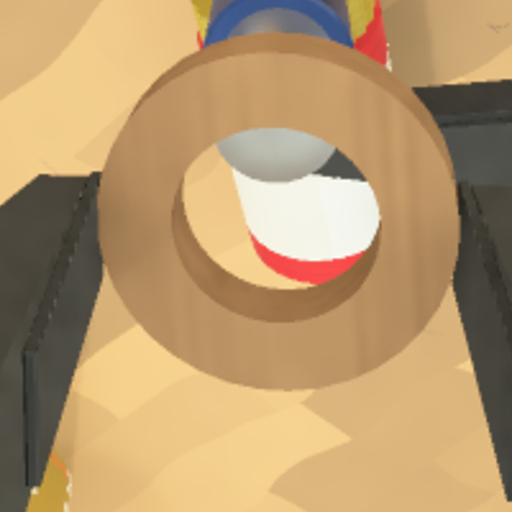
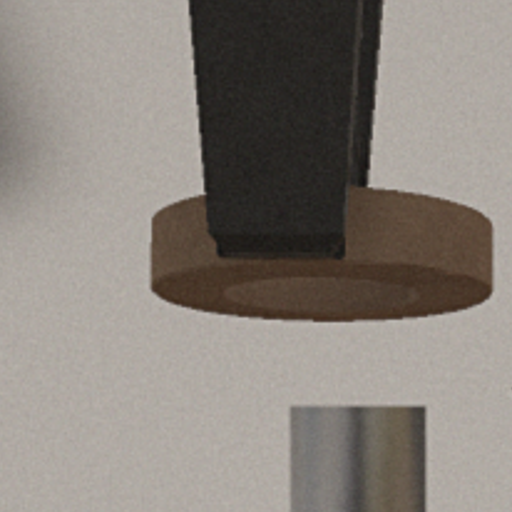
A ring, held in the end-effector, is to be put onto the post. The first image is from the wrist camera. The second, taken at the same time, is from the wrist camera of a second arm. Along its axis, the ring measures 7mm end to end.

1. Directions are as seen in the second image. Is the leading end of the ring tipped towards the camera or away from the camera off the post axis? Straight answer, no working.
towards
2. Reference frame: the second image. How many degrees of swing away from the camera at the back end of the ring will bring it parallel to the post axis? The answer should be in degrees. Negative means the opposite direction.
-5
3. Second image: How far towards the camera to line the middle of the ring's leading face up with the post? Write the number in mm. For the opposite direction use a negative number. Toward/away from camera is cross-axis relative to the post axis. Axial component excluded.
-0.7
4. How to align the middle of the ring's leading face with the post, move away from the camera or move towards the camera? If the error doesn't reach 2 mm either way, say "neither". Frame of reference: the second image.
neither
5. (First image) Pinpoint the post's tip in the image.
(276, 122)
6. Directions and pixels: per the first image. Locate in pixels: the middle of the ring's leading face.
(281, 197)
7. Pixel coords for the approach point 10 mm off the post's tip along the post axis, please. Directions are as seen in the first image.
(274, 156)
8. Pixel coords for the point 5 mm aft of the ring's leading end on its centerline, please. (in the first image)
(277, 217)
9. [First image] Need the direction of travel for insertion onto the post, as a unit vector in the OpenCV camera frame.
[0.03, -0.23, 0.97]
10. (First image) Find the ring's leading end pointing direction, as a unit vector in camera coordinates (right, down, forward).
[0.11, -0.22, 0.97]
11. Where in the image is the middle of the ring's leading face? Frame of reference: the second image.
(321, 295)
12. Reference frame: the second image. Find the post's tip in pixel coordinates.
(357, 406)
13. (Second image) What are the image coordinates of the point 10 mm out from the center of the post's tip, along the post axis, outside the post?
(357, 314)
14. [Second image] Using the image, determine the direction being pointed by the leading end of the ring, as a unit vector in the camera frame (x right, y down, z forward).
[-0.01, 1.00, -0.07]
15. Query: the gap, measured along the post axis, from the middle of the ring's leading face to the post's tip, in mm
11.9 mm
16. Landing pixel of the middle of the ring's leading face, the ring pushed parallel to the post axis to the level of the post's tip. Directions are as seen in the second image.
(321, 406)
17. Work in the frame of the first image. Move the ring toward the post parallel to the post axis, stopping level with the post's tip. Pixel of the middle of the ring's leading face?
(282, 154)
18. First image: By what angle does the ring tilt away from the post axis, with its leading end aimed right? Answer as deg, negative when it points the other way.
5
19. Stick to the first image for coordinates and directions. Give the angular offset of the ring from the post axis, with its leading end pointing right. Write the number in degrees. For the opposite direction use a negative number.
5
